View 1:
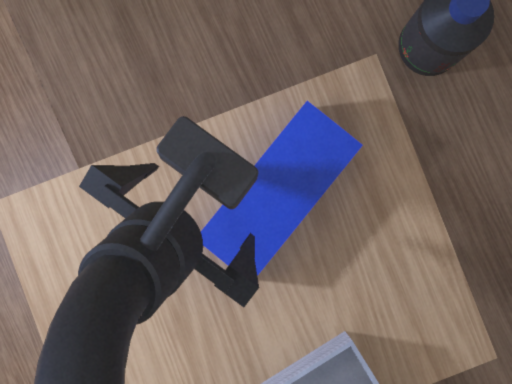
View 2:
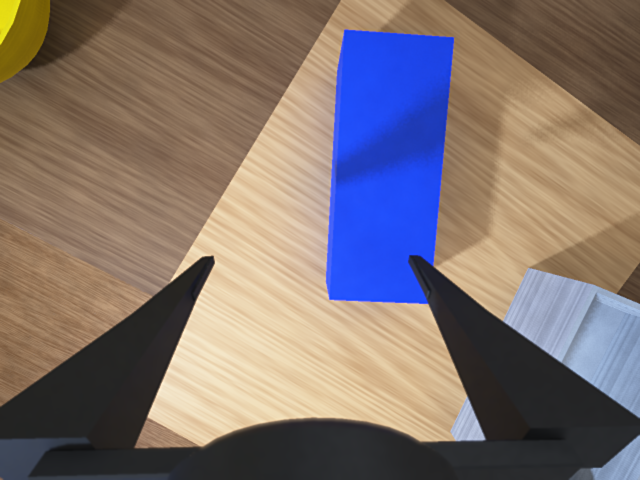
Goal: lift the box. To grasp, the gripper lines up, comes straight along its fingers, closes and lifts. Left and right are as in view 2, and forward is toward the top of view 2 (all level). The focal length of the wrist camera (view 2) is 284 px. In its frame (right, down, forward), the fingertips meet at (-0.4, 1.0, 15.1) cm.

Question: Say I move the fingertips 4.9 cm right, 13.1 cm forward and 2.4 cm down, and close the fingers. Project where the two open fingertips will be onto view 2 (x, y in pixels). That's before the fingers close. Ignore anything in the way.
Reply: (307, 24) and (485, 27)

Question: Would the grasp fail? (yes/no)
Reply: yes
